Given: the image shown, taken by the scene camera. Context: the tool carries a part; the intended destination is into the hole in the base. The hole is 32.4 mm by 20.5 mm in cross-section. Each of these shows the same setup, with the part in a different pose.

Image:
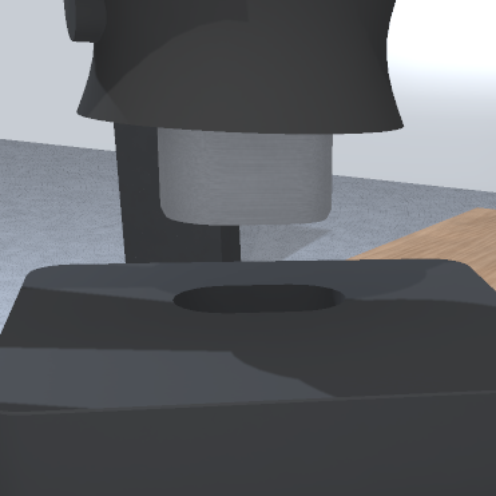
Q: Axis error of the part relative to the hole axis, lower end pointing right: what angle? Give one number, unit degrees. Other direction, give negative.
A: -2
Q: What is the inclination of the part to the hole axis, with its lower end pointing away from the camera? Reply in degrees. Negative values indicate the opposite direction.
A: -1
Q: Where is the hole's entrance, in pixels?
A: (260, 298)
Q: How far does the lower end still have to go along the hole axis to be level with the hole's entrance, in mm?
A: 15.3 mm

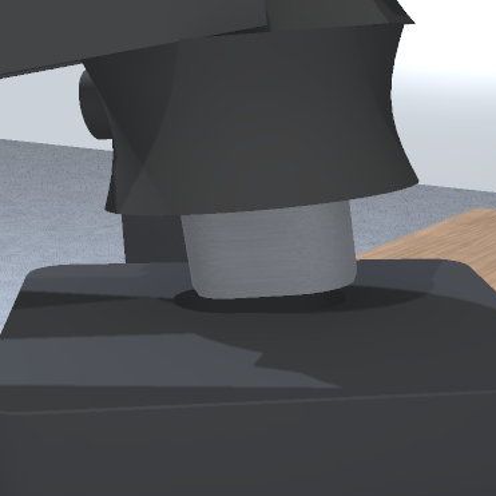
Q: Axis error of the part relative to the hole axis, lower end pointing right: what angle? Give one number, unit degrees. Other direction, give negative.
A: 6
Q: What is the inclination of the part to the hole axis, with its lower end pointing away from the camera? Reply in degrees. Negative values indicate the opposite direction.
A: -3
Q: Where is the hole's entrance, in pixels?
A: (260, 298)
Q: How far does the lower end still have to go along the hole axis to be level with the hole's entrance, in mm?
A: 2.2 mm

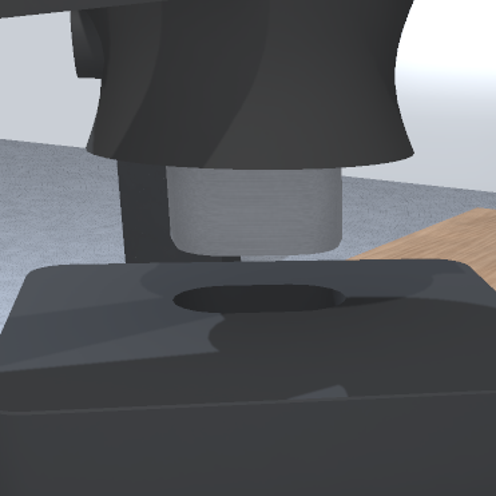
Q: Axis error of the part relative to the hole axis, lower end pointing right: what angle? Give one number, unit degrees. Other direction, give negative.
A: 0
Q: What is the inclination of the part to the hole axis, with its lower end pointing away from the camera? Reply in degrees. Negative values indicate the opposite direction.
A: 0
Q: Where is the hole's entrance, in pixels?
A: (260, 298)
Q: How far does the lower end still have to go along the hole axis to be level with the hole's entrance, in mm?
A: 10.2 mm

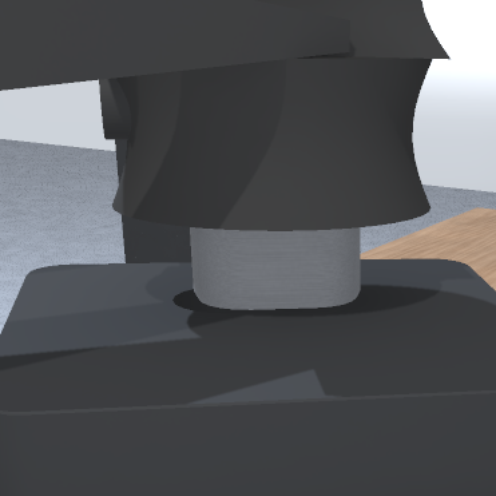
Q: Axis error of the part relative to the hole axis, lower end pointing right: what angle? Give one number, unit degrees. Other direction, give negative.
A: 0
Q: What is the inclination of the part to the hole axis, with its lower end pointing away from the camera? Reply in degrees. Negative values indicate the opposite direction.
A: 0
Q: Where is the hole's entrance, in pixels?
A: (260, 298)
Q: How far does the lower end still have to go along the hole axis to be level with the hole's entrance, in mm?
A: 0.2 mm

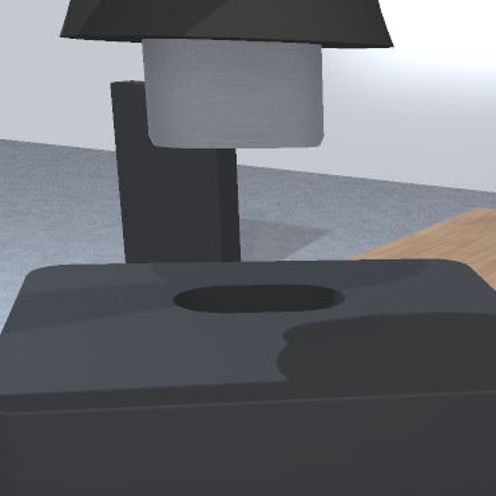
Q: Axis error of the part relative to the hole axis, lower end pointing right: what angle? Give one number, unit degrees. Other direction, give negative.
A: 0
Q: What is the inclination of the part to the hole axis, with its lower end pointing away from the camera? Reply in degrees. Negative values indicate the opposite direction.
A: -4
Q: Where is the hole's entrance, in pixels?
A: (260, 298)
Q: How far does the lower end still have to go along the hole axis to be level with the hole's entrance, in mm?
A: 28.1 mm

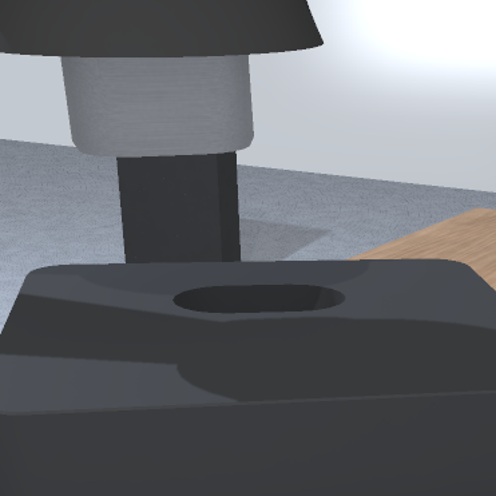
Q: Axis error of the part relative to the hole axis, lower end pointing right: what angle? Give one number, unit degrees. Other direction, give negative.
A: 2
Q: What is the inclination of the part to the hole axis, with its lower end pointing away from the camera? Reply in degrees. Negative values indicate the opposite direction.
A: 2
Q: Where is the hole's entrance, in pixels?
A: (260, 298)
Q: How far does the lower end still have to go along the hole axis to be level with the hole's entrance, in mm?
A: 27.5 mm

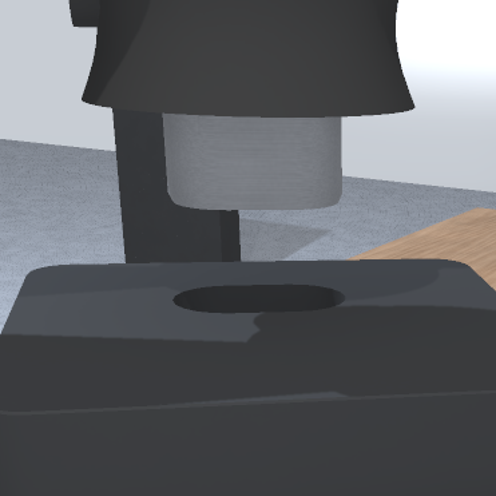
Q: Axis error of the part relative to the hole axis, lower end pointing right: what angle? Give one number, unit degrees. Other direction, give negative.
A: 0
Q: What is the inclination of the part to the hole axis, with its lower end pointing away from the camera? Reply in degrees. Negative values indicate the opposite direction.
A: 0
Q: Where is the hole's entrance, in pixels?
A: (260, 298)
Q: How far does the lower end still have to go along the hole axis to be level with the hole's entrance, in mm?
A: 18.3 mm

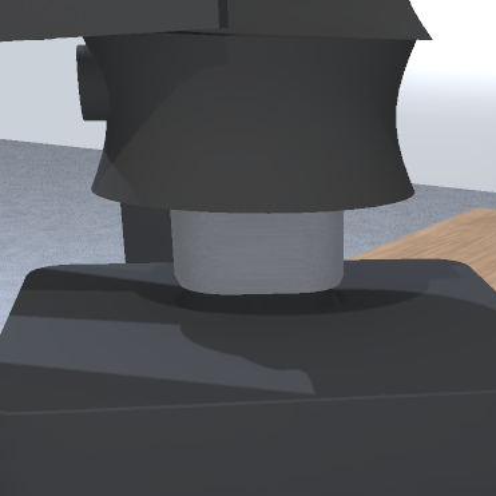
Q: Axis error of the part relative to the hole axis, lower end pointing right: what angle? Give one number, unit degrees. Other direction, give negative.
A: 0
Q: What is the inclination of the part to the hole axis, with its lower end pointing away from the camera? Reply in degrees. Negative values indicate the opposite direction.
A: 0
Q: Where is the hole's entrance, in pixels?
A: (260, 298)
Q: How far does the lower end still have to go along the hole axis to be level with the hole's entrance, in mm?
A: 3.2 mm
